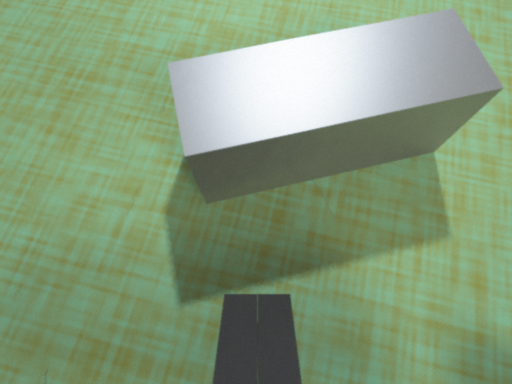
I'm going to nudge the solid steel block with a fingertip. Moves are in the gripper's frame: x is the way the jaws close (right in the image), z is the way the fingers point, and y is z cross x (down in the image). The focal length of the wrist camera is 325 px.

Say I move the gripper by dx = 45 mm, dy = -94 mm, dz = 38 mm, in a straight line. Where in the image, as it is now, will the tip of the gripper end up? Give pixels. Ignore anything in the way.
(372, 46)

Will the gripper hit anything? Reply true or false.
true

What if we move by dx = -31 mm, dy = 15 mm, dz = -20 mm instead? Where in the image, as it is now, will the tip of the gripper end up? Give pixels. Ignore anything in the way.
(172, 373)
